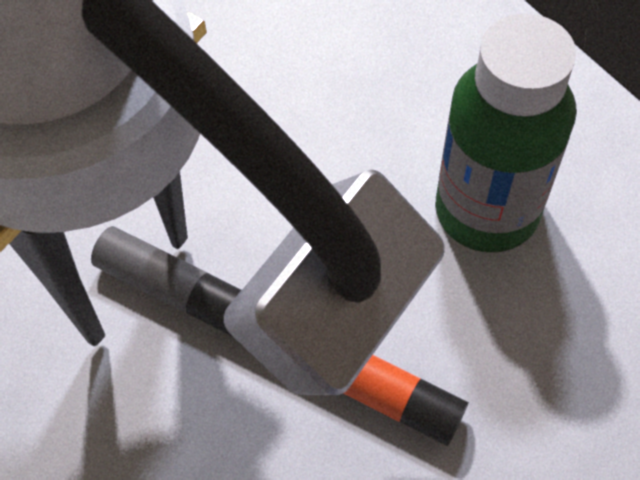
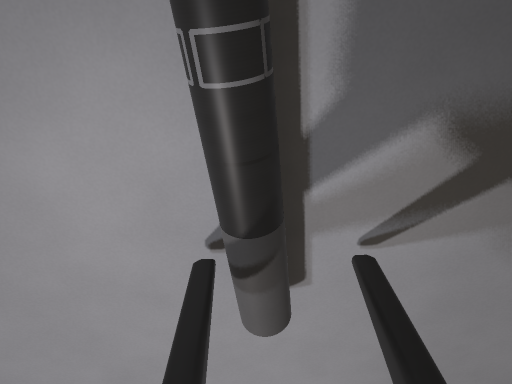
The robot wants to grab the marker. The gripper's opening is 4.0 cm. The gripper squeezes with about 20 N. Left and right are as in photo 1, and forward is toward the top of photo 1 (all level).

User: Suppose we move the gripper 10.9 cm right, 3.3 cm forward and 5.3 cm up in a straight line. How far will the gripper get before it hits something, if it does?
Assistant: About 10.9 cm
